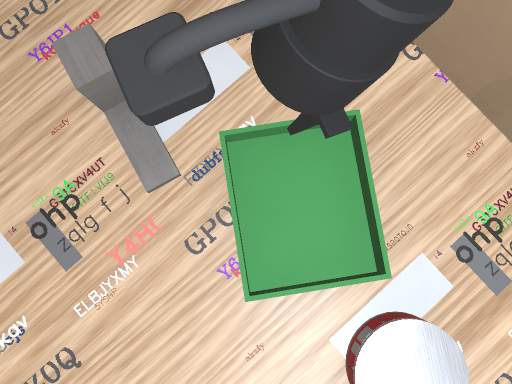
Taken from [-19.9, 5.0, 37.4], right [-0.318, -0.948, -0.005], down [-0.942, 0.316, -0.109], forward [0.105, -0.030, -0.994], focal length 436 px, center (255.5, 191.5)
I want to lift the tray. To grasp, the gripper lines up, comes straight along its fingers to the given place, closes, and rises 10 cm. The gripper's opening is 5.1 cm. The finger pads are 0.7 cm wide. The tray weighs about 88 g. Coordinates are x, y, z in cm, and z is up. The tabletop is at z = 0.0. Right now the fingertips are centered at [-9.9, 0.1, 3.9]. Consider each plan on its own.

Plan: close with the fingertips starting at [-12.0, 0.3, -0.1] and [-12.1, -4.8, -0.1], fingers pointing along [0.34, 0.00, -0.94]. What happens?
A finger hits the tray on the way in.

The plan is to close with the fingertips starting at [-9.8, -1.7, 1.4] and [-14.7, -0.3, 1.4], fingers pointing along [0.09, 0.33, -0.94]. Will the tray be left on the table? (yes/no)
no

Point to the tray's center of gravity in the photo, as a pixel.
[301, 205]

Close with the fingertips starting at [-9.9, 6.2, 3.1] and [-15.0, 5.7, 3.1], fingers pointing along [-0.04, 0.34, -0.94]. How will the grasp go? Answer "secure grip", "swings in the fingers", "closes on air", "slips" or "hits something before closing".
closes on air

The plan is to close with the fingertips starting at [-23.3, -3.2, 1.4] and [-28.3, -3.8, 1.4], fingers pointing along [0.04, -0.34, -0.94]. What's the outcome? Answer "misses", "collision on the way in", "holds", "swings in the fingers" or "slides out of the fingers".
collision on the way in

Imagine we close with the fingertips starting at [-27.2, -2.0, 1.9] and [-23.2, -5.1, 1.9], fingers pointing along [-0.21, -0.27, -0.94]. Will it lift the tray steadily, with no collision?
No
